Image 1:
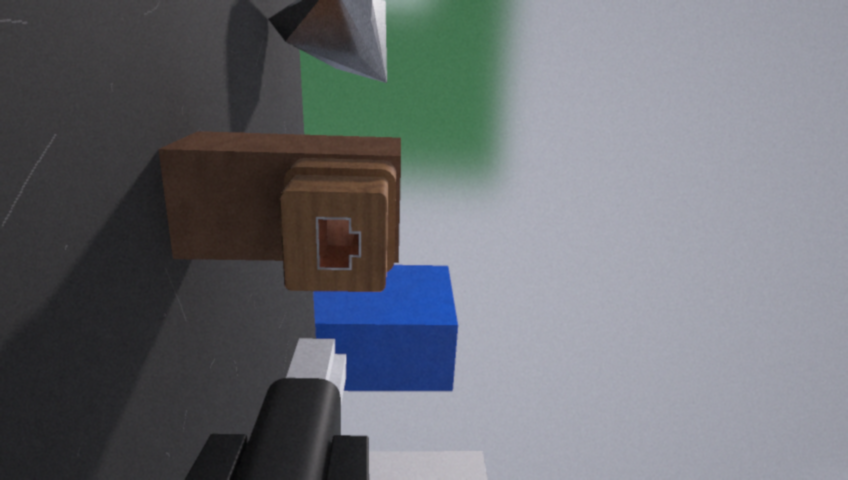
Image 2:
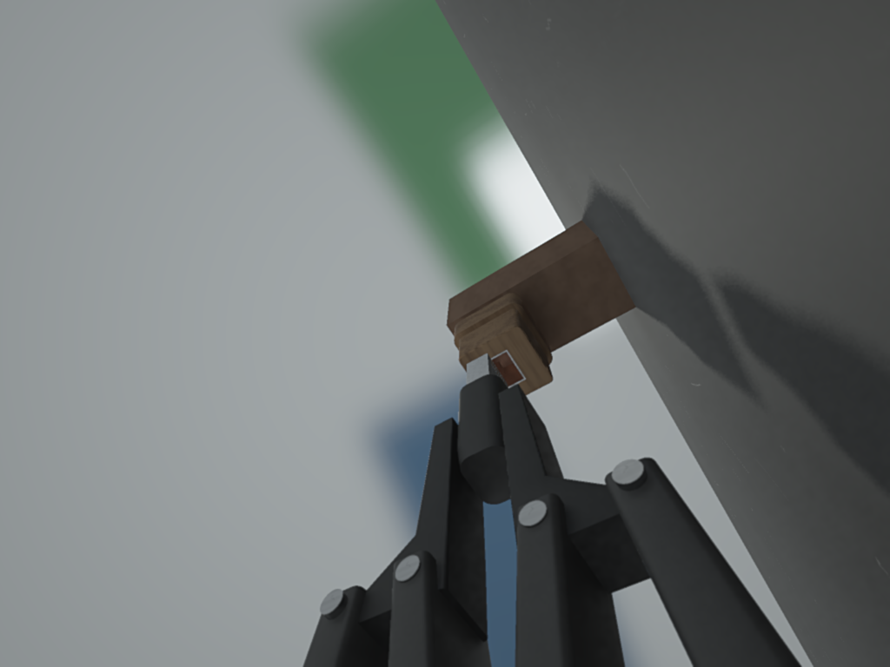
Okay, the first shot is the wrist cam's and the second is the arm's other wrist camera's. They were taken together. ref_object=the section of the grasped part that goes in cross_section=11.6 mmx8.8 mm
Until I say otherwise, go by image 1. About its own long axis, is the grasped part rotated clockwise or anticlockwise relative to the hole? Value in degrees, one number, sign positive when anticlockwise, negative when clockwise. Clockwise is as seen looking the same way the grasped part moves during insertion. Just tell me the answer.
-0.9

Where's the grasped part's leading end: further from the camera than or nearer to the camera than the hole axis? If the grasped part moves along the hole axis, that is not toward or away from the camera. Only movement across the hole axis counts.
Further

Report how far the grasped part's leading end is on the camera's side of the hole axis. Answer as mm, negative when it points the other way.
-14.4
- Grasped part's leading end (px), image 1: (317, 364)
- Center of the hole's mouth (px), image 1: (334, 244)
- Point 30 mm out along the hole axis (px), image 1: (315, 302)
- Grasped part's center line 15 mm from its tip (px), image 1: (305, 413)
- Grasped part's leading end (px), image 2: (487, 374)
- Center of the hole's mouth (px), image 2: (506, 370)
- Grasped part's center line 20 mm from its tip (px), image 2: (490, 411)
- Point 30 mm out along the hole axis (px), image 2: (513, 418)
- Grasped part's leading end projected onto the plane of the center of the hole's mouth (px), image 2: (484, 335)
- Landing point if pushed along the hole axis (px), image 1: (333, 301)
